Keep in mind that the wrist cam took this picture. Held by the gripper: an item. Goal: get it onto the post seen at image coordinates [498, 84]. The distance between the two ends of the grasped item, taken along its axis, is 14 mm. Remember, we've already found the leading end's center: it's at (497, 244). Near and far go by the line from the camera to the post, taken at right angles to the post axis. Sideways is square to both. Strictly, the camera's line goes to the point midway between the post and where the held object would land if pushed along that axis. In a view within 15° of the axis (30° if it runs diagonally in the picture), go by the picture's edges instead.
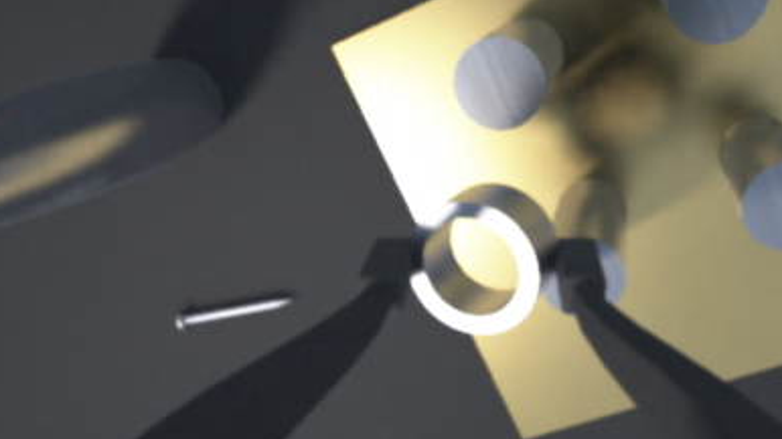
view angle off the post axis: 13°
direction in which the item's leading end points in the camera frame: [0.35, -0.35, 0.87]
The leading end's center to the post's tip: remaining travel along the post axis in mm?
Hard to tell from nearly end-on: about 0 to 11 mm. A side view would help.
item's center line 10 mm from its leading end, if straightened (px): (488, 262)
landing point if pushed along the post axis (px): (499, 238)
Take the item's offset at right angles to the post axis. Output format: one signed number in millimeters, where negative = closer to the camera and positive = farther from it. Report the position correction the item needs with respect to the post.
-27
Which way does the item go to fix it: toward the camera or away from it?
Toward the camera, 27 mm.
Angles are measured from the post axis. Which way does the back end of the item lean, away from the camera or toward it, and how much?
Away from the camera, 7 degrees.
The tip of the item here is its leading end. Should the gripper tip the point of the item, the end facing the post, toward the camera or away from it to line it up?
Away from it
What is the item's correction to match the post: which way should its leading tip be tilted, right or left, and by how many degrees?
Left, 10 degrees
